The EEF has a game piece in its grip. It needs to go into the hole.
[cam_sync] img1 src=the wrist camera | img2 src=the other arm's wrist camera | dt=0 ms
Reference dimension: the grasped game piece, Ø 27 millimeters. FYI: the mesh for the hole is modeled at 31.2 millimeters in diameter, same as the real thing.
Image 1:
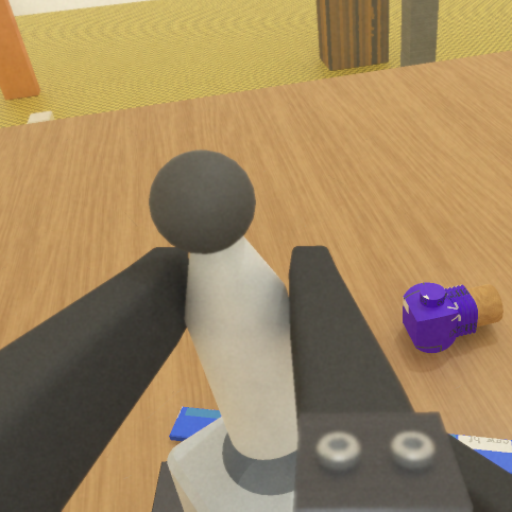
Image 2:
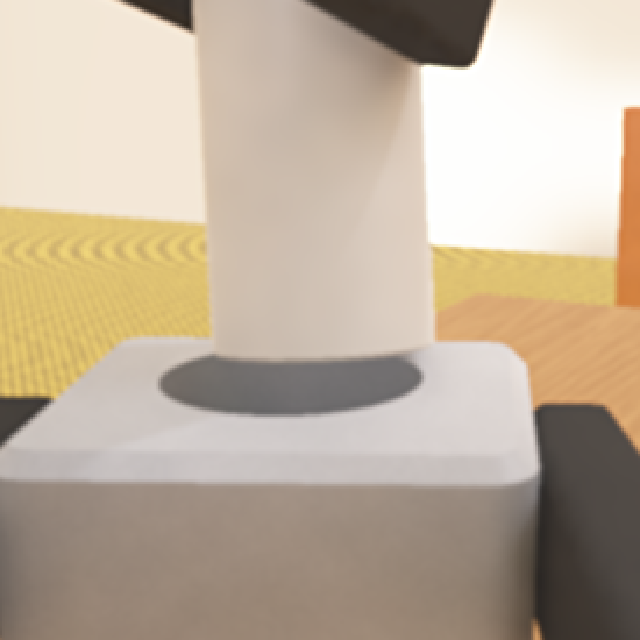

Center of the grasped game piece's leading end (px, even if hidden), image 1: (274, 421)
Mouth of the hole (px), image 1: (276, 444)
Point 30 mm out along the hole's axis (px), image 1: (265, 374)
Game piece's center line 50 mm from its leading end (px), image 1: (230, 287)
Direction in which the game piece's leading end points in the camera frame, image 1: [0.17, 0.85, 0.49]
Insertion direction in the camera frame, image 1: [0.05, 0.82, 0.57]
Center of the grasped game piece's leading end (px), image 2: (325, 349)
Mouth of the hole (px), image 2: (293, 377)
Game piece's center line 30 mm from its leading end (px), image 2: (313, 103)
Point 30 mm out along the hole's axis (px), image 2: (287, 124)
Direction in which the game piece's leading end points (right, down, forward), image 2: [0.03, 0.99, 0.10]
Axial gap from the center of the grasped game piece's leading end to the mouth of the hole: 2.1 mm
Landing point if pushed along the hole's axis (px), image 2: (325, 366)
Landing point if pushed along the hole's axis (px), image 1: (275, 426)

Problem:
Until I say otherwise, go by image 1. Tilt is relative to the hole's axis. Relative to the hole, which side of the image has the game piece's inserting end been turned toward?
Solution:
Right

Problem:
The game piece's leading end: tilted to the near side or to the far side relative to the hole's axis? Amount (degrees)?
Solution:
Near side, 6.0°

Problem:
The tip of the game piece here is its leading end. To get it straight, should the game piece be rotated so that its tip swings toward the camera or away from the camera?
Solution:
Away from the camera

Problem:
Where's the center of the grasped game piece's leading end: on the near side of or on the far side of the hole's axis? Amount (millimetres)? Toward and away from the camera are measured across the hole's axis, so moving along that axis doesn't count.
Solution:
Far side, 6.1 mm

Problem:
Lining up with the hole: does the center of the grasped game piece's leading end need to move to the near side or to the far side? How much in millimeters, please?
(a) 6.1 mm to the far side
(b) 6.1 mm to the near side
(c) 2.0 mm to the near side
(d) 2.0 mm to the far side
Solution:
b

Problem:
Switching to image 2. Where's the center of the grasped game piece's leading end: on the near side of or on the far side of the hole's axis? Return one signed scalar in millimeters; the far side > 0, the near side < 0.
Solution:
4.7

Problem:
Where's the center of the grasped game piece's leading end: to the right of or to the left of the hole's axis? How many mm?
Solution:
Right, 3.9 mm
